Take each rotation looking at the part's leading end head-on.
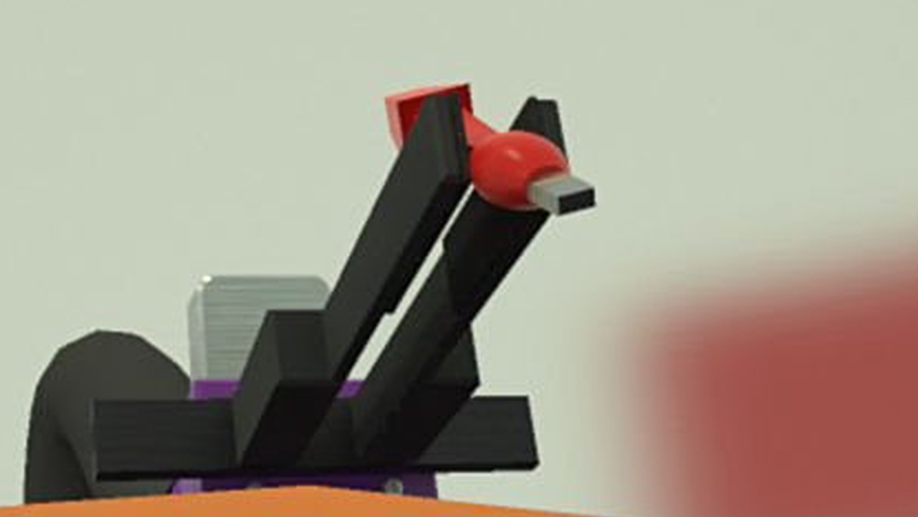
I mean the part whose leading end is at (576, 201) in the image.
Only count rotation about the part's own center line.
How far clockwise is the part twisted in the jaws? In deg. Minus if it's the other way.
-16
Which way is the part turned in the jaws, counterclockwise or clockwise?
Counterclockwise
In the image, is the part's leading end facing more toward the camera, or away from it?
Toward
